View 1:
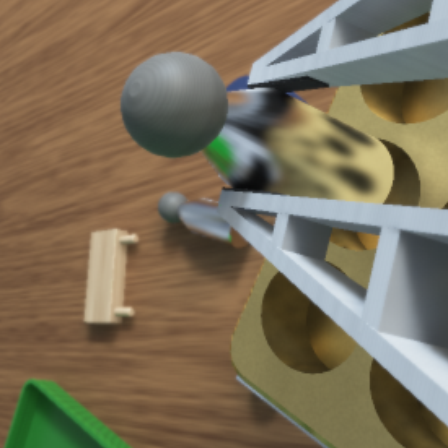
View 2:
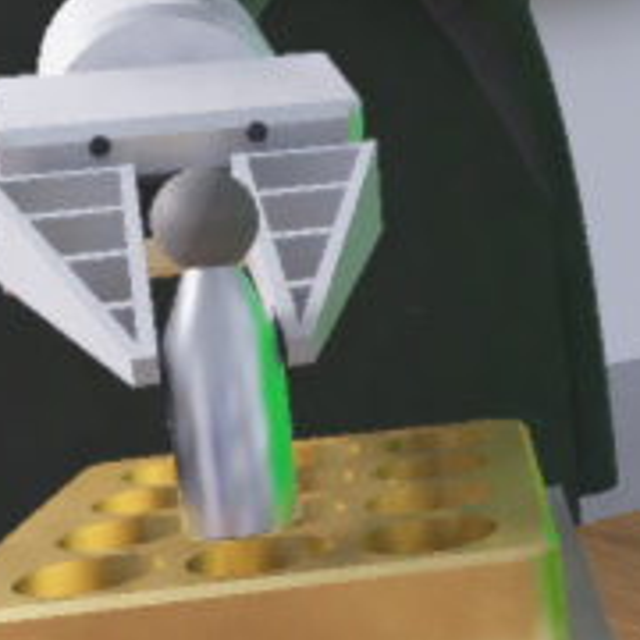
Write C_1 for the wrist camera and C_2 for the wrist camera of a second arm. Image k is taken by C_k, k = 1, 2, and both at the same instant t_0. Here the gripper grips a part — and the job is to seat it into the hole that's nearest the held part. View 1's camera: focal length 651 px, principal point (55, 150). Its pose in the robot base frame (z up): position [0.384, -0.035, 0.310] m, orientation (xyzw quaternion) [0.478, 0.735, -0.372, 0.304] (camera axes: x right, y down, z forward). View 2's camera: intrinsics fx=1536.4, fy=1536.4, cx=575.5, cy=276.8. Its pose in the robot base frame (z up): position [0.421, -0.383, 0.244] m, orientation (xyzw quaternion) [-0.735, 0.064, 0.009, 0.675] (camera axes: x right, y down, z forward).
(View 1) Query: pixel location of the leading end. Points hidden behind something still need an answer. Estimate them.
(348, 177)
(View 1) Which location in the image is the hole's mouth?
(361, 193)
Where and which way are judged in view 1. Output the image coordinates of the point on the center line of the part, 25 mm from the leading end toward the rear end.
(275, 147)
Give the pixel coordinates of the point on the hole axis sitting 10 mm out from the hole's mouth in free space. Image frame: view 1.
(334, 182)
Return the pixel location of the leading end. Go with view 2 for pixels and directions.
(242, 525)
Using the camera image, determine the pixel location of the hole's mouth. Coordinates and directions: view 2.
(258, 554)
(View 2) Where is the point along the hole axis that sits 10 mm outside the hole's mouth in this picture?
(252, 497)
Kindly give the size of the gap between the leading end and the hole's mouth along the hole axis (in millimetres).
5
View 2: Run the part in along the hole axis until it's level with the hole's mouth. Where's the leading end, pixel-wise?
(246, 556)
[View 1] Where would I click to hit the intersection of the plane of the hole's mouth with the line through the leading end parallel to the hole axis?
(362, 183)
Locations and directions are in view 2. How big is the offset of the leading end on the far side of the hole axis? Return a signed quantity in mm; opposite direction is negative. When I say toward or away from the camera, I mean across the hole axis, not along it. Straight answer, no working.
0
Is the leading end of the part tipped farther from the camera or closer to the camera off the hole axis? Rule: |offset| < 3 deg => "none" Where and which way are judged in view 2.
none
